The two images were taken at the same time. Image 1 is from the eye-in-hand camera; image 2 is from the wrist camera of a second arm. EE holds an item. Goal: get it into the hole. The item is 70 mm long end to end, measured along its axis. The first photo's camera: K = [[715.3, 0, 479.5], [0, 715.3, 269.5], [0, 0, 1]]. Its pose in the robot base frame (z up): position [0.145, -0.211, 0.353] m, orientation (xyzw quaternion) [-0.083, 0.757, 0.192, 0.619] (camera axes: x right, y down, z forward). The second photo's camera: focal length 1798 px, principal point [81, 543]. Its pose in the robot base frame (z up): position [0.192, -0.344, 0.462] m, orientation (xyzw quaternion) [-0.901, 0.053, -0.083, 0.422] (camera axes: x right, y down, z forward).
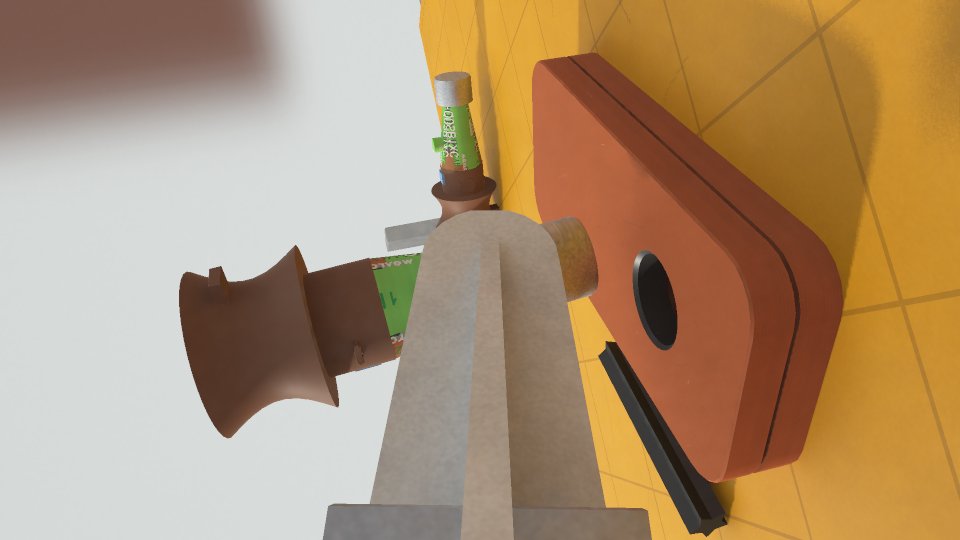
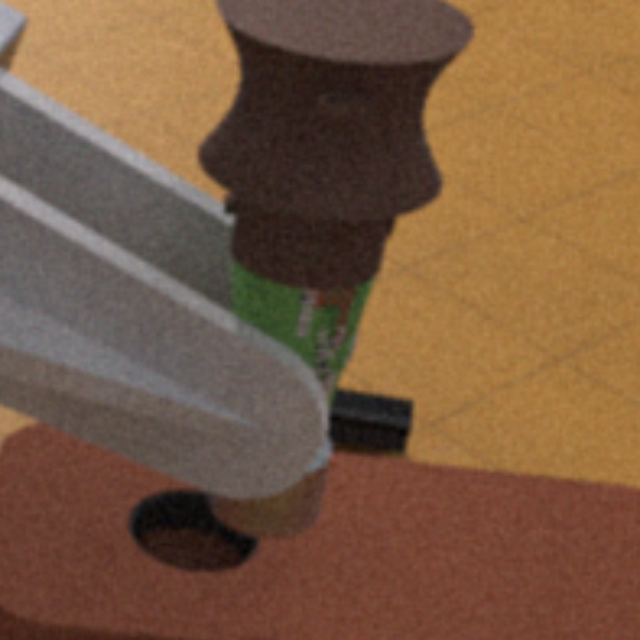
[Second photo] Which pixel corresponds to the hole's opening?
[194, 529]

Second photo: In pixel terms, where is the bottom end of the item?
[263, 507]

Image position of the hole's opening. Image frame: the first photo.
[653, 300]

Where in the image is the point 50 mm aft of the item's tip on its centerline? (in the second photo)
[318, 175]

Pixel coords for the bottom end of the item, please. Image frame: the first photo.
[582, 255]

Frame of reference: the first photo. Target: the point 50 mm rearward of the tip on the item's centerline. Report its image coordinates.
[323, 324]

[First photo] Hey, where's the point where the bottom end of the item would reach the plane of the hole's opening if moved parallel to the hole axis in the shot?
[638, 244]

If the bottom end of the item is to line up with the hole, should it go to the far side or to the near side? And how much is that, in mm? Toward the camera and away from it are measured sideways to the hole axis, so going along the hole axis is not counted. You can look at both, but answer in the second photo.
far side, 6.6 mm

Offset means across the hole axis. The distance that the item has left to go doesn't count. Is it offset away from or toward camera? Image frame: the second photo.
Toward

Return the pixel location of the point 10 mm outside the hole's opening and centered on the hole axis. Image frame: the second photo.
[204, 475]

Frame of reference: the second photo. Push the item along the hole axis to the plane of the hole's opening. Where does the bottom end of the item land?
[250, 569]

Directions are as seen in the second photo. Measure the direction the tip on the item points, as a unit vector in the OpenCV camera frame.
[-0.07, 0.81, 0.59]

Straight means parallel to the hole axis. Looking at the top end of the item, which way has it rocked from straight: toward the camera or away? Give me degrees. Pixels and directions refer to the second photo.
Away from the camera, 3°

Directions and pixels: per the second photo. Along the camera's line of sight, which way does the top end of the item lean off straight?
Away from the camera

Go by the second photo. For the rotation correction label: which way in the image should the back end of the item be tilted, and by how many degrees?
Right, 2°
